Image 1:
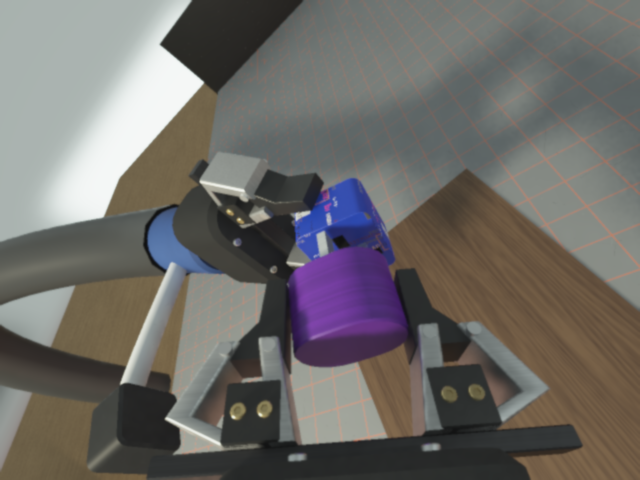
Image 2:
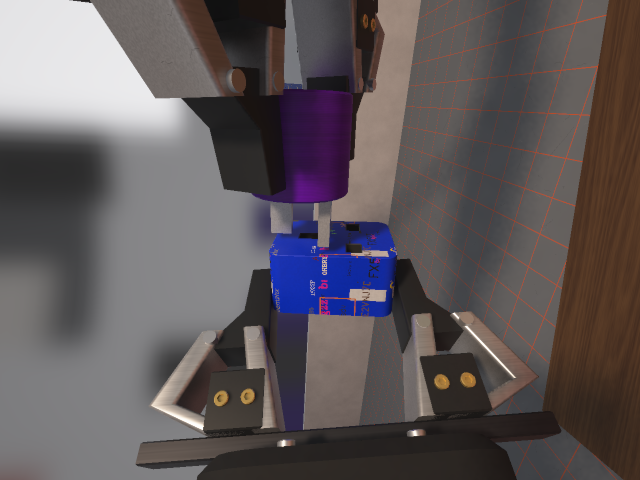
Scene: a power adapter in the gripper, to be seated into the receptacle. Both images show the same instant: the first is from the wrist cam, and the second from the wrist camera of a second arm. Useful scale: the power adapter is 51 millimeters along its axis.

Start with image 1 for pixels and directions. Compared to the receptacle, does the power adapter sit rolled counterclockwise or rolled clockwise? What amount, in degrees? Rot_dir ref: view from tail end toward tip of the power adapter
Counterclockwise, 1 degree
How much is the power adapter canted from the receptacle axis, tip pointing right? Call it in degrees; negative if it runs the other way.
-2
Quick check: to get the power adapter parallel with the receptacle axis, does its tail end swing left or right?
Left
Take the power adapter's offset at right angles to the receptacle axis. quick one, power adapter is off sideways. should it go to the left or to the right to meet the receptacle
to the right
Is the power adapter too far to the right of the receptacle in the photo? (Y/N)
N
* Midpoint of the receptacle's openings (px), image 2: x=329, y=236
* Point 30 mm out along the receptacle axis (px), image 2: x=330, y=161
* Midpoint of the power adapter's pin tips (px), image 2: x=301, y=233
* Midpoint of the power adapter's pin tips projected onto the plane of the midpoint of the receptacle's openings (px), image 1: x=331, y=241
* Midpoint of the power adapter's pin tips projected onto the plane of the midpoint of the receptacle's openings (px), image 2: x=301, y=238
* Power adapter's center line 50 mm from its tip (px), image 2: x=301, y=95
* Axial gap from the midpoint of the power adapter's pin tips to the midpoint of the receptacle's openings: 2.4 mm
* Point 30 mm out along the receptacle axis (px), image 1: x=357, y=303
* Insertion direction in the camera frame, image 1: [-0.09, -0.75, 0.66]
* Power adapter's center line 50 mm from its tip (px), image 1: x=351, y=345
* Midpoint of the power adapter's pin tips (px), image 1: x=331, y=244
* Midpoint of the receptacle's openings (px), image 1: x=347, y=250
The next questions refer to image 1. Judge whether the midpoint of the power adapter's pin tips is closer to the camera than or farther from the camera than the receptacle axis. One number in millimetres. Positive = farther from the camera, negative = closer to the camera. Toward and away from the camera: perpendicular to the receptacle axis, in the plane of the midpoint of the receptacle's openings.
-9.4
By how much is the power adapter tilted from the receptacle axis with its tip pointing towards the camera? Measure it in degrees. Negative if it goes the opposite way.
+1
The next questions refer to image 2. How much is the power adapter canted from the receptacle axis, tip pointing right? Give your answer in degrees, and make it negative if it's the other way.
-1
